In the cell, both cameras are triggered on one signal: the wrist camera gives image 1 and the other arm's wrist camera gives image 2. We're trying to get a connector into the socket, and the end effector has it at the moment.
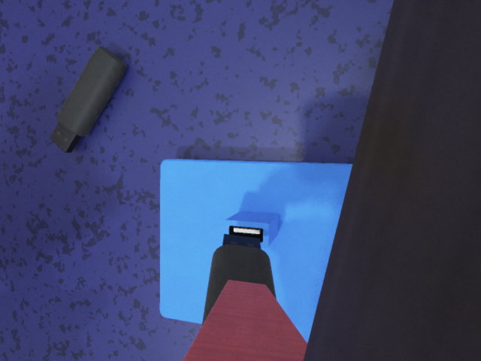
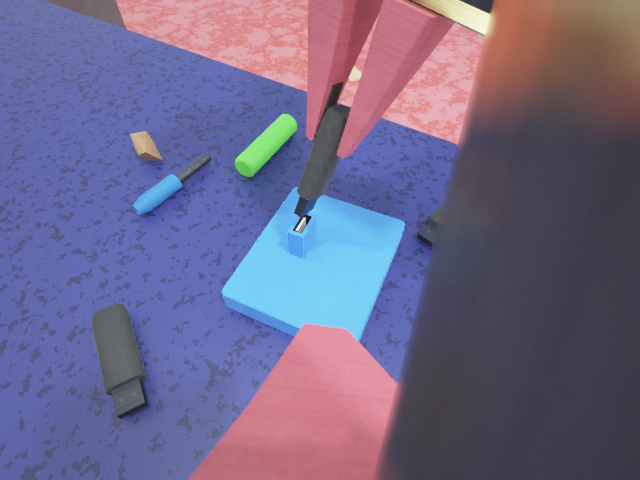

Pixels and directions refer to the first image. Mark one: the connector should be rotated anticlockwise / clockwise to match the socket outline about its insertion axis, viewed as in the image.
anticlockwise
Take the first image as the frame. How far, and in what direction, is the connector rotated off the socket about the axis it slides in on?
9.1 degrees clockwise
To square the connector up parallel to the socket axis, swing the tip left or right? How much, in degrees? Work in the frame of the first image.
Right, 16.0°
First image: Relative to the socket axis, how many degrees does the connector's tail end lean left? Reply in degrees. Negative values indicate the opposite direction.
-16.0
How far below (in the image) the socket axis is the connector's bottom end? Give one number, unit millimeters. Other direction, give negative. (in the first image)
+1
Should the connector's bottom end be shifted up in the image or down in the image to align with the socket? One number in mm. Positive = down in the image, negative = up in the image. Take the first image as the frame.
-1
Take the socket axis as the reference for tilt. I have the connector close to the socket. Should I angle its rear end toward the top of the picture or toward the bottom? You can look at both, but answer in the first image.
Top
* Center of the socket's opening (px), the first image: (245, 233)
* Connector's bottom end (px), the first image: (241, 241)
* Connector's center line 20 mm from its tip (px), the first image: (241, 275)
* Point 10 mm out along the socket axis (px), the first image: (237, 240)
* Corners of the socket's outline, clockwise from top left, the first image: (229, 225), (263, 228), (262, 242), (228, 239)
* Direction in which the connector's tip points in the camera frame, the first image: [0.00, -0.29, 0.96]
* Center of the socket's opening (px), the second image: (302, 223)
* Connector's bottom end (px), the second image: (303, 210)
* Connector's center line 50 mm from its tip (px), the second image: (339, 118)
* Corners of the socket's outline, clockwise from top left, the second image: (303, 213), (312, 216), (301, 233), (292, 230)
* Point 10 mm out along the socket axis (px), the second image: (301, 210)
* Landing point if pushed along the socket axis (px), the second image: (304, 222)
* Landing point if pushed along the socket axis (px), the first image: (247, 235)
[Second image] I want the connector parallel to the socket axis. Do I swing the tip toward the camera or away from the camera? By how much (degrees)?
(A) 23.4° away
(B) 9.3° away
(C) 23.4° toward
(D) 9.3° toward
B
